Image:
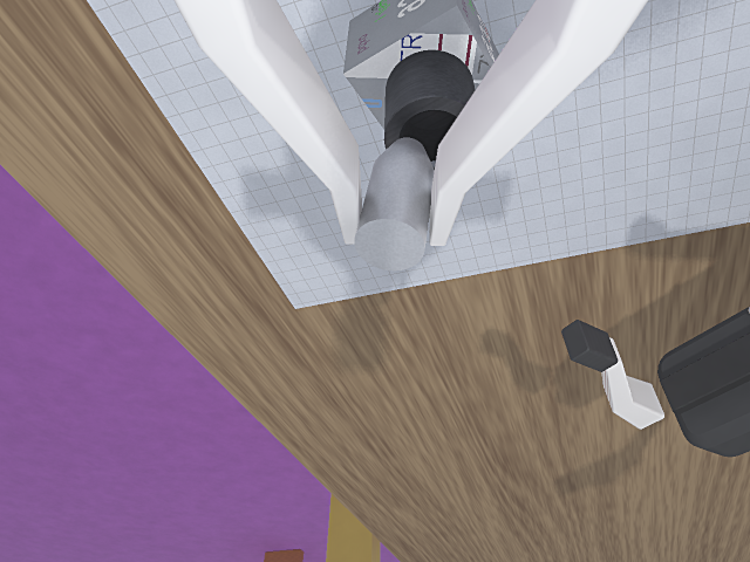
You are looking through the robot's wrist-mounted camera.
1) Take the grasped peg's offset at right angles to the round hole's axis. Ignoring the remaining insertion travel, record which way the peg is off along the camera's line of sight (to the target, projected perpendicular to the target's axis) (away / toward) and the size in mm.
Toward, 1.1 mm

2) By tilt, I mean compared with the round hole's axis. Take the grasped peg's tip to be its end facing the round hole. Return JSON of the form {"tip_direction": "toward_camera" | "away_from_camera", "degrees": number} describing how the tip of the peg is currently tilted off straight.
{"tip_direction": "away_from_camera", "degrees": 2}

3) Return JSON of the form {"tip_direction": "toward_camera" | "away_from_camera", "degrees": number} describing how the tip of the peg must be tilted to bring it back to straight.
{"tip_direction": "toward_camera", "degrees": 2}

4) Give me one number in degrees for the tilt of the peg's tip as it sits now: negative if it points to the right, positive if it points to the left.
-7°

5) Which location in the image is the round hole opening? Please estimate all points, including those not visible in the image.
x=432, y=139

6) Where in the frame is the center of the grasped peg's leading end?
x=407, y=152

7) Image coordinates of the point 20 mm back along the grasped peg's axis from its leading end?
x=399, y=192

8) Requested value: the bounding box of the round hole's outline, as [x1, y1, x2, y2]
[403, 113, 462, 163]

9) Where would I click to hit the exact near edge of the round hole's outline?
x=432, y=113

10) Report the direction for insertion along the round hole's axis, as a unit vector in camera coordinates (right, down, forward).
[0.02, -0.75, 0.66]

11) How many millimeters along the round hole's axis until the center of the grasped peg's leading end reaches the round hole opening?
7.6 mm

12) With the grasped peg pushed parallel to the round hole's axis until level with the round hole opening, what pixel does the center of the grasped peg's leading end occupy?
x=407, y=138

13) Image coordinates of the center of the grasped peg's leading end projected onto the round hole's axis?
x=433, y=153
